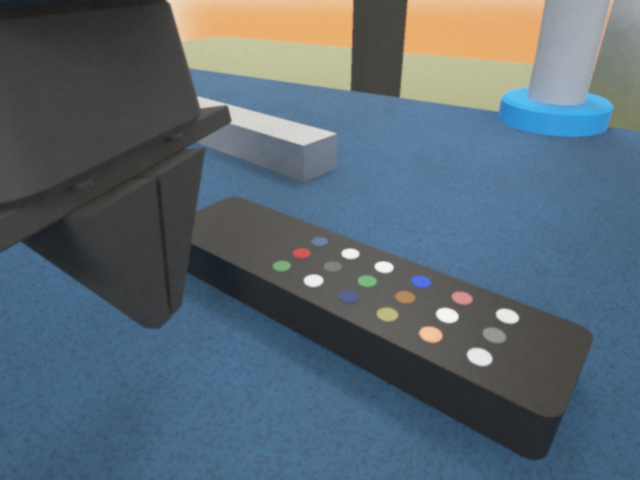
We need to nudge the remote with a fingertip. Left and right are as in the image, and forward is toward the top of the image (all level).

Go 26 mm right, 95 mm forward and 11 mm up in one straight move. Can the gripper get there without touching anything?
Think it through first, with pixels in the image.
Path of the gripper's tip: [164, 318] to [275, 165]
Height above the table: 30 mm to 41 mm
Nothing is in the way.
Answer: Yes.
